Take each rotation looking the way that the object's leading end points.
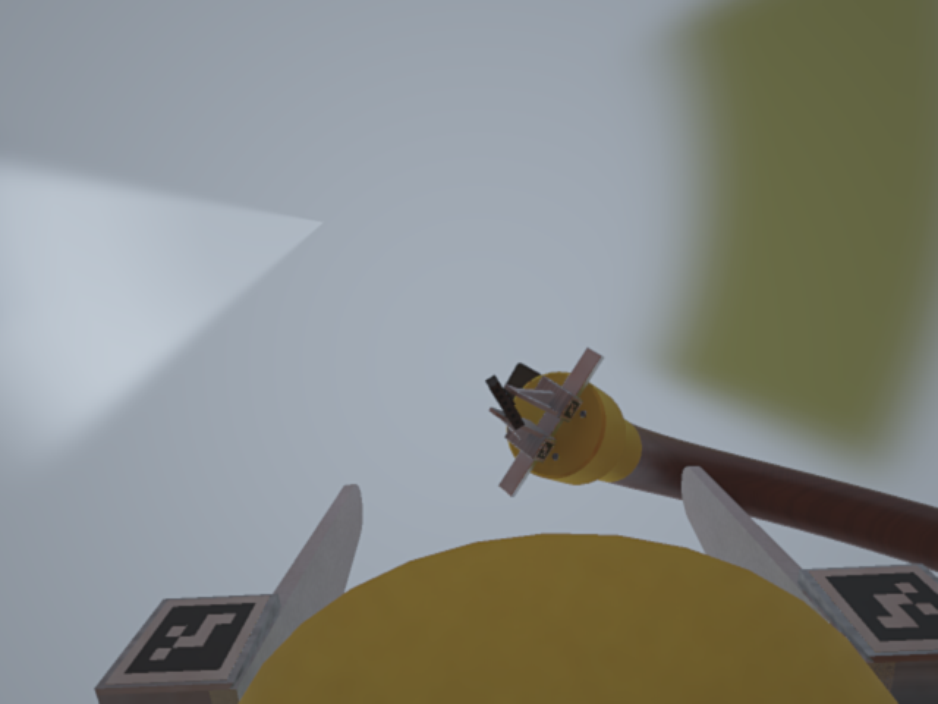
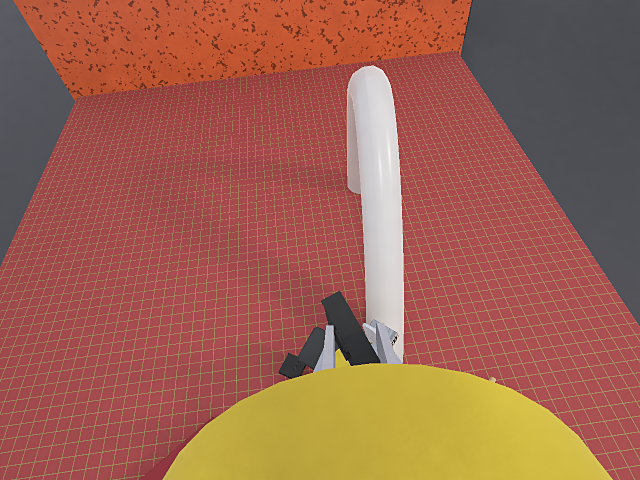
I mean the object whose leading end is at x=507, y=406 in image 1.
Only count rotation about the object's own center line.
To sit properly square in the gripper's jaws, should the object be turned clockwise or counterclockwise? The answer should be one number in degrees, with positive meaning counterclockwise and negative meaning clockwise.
-26

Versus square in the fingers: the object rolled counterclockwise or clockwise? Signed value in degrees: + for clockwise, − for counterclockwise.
-26
